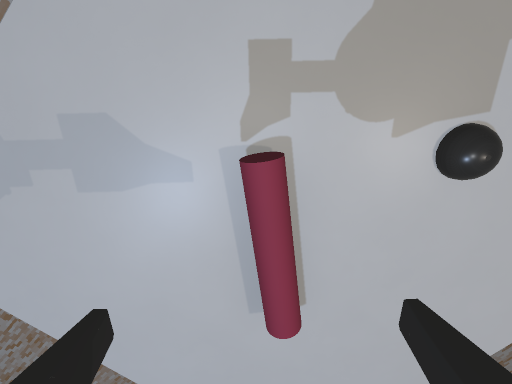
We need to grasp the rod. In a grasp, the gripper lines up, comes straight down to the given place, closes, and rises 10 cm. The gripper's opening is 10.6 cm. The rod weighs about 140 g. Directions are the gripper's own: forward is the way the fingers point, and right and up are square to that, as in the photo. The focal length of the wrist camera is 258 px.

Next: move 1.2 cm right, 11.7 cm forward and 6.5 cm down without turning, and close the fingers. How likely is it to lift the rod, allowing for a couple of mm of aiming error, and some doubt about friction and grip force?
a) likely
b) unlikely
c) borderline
a
